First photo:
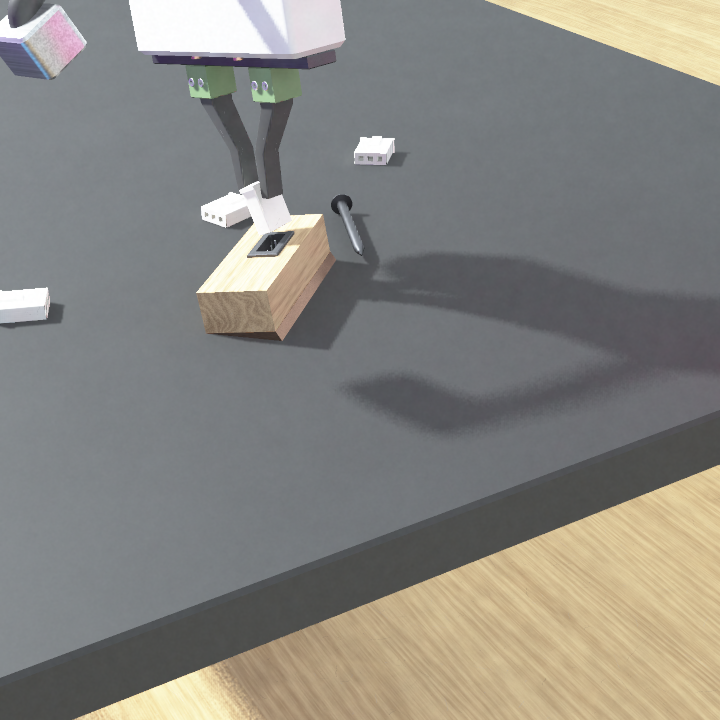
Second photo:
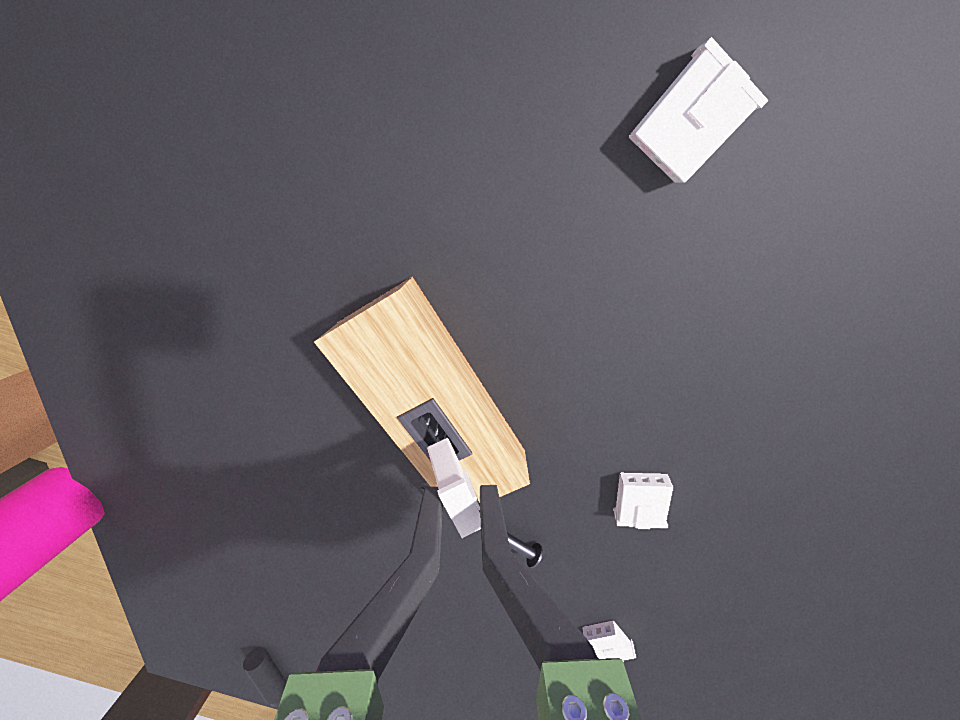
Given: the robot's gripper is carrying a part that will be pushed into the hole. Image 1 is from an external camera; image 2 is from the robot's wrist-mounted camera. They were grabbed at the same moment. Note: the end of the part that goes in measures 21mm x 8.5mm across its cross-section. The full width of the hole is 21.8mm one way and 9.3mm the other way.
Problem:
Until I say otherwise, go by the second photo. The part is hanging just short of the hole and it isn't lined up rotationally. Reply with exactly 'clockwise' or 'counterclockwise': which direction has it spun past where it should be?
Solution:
clockwise

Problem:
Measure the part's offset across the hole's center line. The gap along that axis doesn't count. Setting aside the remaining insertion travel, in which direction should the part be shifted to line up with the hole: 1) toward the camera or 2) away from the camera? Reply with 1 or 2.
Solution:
1

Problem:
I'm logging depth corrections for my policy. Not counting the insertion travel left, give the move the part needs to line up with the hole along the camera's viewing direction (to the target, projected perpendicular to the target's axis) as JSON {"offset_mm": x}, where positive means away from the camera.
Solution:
{"offset_mm": -8}

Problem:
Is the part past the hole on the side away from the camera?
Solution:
Yes

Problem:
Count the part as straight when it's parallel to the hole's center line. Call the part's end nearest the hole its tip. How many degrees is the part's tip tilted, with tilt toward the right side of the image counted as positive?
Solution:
-17.9°

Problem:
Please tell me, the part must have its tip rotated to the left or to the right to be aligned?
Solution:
To the right.

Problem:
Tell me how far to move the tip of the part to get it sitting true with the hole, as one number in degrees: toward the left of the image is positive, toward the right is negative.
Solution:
-17.9°

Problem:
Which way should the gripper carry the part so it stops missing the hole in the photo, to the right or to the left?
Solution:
It should carry it to the left.

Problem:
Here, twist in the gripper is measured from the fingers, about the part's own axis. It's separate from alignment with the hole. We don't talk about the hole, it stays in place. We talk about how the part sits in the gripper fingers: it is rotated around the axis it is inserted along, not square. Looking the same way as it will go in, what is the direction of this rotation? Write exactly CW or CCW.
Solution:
CCW

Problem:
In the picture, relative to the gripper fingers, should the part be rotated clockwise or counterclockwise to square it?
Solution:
It should be rotated clockwise.

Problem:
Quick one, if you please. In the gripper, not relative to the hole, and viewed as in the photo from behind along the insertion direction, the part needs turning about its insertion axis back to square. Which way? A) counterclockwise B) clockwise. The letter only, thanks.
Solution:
B
